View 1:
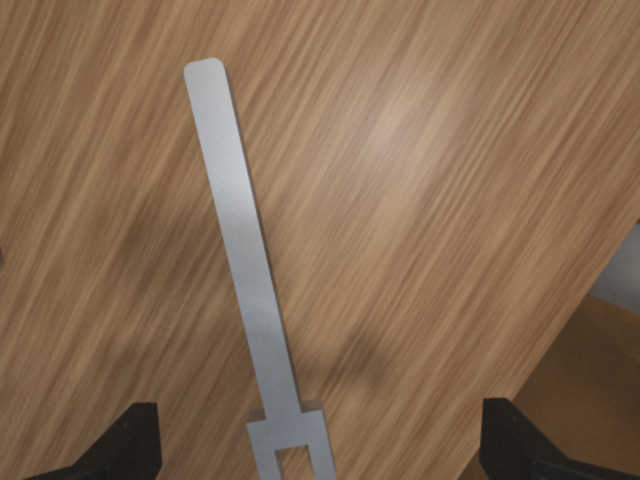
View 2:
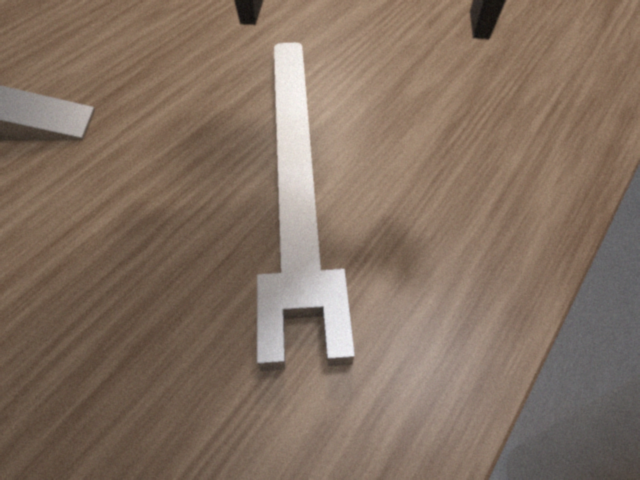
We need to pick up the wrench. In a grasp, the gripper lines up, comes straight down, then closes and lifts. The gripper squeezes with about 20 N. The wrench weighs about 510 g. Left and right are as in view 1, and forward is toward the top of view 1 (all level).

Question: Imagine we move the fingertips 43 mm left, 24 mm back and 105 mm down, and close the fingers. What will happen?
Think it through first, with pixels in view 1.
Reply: Open fingertips: [167, 345] and [319, 343]
Their height above the table: 6 mm
Way in: clear.
The fingers overlap it by 6 mm from their tips.
Width at the pads: 22 mm
Once gripped, the pads press on it about 5° from head-on.
Weight: about 510 g
Center of mass: [261, 309], 20 mm horizontally from the middle of where it's gripped
The pads can hold that.
Answer: It's held firmly, and lifts cleanly.
